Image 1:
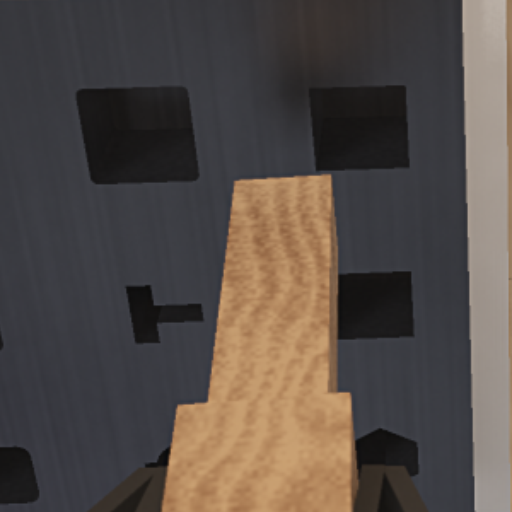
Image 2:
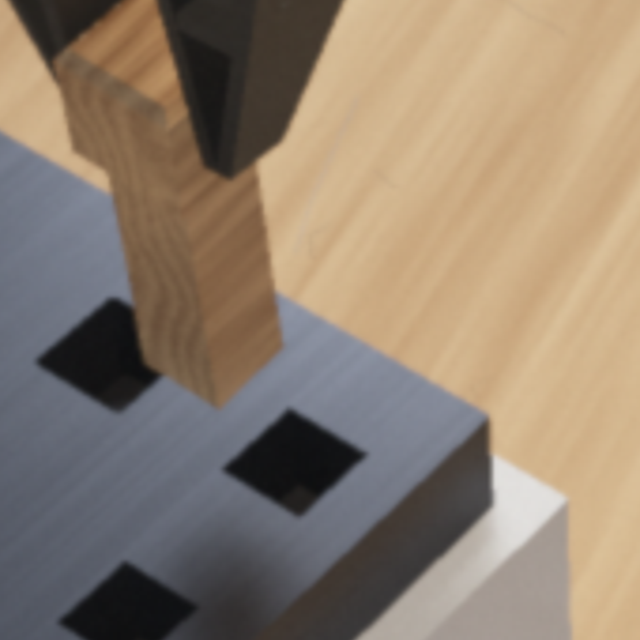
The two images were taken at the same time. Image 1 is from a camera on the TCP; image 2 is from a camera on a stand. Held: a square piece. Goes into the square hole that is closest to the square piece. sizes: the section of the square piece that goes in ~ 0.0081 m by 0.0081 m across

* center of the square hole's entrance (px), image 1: (360, 128)
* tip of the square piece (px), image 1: (287, 213)
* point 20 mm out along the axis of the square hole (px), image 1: (348, 251)
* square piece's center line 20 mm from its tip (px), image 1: (277, 378)
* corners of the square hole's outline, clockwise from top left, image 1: (308, 88), (405, 85), (409, 168), (315, 171)
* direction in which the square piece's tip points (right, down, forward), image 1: [-0.10, -0.52, 0.85]
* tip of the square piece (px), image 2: (215, 357)
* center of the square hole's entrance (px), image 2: (294, 462)
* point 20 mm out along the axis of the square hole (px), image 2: (275, 301)
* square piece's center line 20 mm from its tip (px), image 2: (188, 204)
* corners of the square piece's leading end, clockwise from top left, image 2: (145, 365), (210, 303), (284, 349), (219, 412)
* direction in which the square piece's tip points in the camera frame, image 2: [-0.02, 0.61, 0.79]
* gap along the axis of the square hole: 11.1 mm
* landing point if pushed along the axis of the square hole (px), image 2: (227, 444)
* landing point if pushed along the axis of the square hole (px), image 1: (298, 149)
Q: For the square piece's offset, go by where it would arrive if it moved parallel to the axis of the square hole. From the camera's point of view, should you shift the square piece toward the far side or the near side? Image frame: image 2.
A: The near side
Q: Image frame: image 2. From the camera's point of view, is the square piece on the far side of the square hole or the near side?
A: The far side
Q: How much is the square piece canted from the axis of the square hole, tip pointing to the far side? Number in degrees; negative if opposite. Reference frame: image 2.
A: +5
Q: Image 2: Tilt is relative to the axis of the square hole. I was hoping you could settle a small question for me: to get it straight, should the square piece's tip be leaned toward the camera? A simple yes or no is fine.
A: Yes
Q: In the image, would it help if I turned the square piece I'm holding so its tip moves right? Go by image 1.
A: Yes
